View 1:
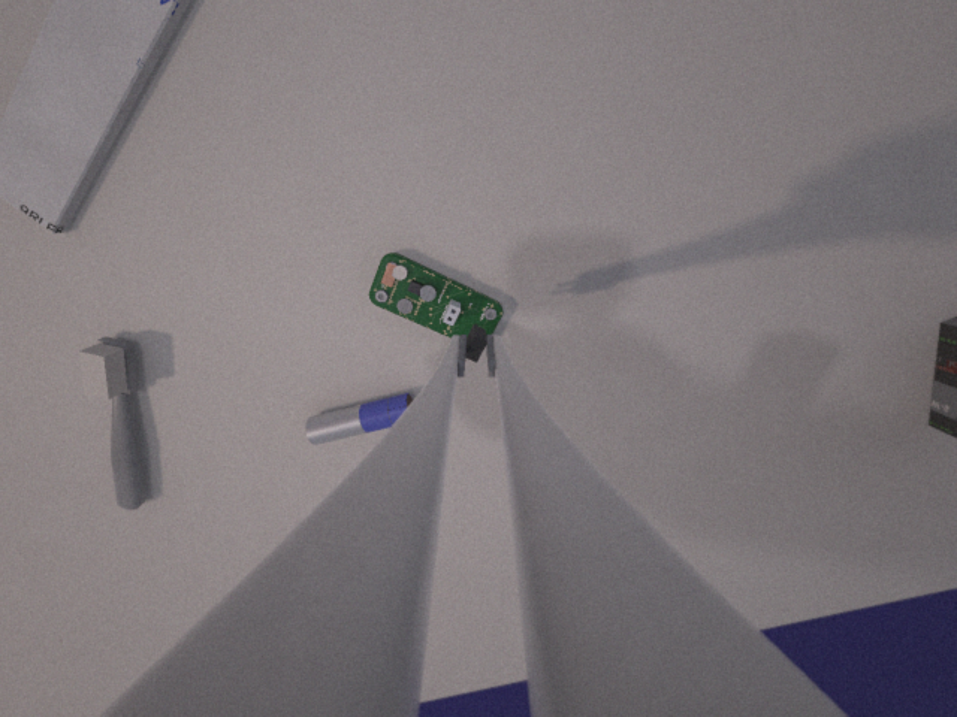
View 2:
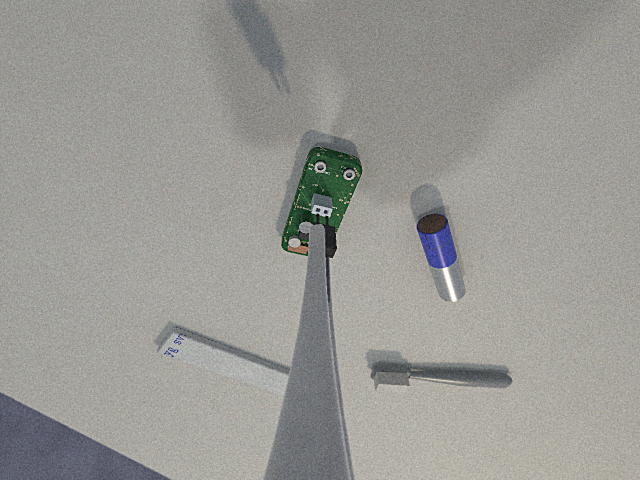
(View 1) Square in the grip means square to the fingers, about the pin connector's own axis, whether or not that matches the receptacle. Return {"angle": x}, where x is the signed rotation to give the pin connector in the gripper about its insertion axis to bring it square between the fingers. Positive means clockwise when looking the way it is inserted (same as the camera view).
{"angle": -25.8}

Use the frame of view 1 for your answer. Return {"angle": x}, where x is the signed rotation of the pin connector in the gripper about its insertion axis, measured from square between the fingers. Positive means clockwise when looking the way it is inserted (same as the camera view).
{"angle": 25.8}

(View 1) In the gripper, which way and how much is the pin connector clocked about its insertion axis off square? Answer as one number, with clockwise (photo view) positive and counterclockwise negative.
25.8°

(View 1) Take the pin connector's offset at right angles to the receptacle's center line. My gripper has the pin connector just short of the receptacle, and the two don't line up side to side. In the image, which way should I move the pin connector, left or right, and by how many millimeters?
Left, 8.3 mm

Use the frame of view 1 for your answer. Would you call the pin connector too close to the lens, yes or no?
No

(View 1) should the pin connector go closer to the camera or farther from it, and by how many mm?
closer to the camera, 1.0 mm
